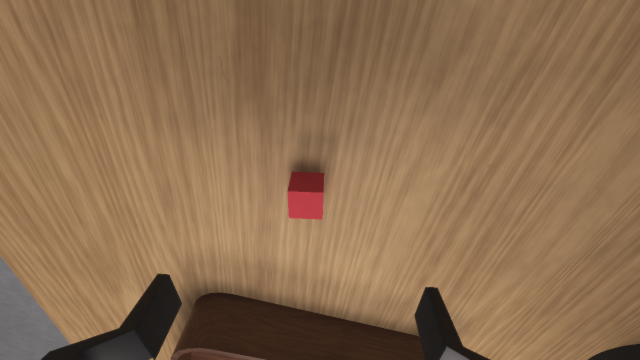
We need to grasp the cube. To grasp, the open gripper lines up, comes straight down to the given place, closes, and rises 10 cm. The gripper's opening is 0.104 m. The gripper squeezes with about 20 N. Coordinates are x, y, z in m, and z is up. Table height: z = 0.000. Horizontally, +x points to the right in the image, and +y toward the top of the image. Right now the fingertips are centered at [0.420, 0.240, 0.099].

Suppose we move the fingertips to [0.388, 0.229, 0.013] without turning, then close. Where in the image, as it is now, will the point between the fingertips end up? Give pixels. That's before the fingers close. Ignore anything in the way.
[265, 191]

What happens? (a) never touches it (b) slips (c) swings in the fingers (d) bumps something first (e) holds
e

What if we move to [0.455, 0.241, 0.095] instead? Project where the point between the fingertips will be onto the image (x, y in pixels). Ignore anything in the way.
[378, 287]

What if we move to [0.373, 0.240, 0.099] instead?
[188, 291]

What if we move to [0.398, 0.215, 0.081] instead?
[262, 289]

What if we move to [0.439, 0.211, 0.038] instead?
[338, 238]
